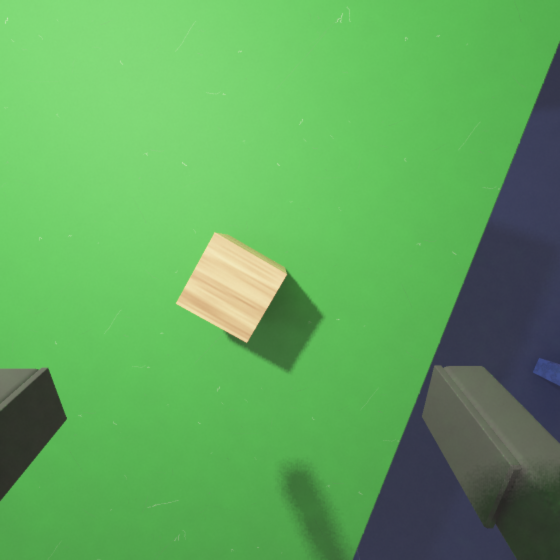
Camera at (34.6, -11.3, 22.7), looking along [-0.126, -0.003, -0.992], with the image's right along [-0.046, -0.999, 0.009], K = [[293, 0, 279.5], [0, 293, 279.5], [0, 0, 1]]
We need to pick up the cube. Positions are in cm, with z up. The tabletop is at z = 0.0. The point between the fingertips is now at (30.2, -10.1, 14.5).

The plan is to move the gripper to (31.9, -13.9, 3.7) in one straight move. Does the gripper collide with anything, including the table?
Yes
